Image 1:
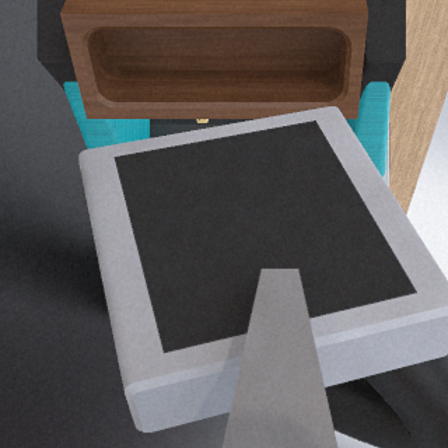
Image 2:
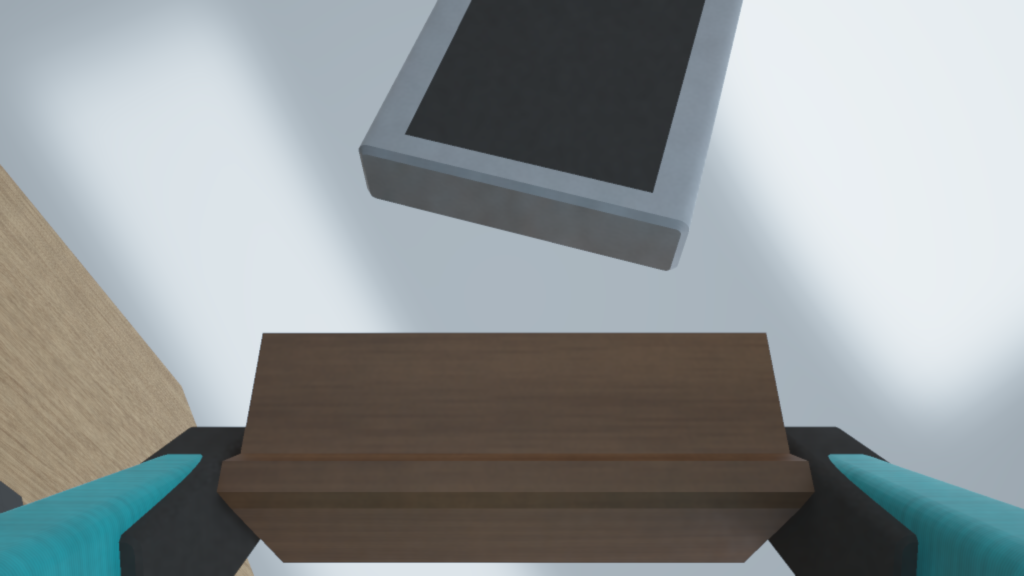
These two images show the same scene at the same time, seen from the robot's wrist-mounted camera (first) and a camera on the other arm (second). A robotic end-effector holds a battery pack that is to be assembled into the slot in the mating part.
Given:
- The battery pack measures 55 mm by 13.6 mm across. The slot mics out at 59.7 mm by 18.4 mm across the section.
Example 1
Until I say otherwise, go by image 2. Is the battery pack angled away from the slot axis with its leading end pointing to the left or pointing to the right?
left
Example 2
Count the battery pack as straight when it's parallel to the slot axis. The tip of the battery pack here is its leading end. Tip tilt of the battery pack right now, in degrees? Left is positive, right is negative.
+17°
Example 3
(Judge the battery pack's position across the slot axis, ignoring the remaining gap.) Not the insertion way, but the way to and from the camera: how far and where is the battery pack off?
2.7 mm too close to the camera
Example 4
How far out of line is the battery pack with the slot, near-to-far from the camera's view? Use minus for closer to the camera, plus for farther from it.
-2.7 mm
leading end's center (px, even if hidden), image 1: [214, 152]
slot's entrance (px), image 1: [218, 69]
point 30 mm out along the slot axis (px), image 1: [210, 146]
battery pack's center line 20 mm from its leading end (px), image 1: [238, 212]
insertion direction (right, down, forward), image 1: [0.00, -0.78, 0.63]
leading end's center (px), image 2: [516, 212]
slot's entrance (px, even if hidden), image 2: [513, 375]
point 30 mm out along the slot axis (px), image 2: [512, 214]
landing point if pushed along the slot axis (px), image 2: [517, 367]
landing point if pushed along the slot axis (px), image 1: [221, 80]
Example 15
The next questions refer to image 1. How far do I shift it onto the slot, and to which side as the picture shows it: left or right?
1.0 mm to the left
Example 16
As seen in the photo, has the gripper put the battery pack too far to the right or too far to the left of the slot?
It has put it too far to the right.
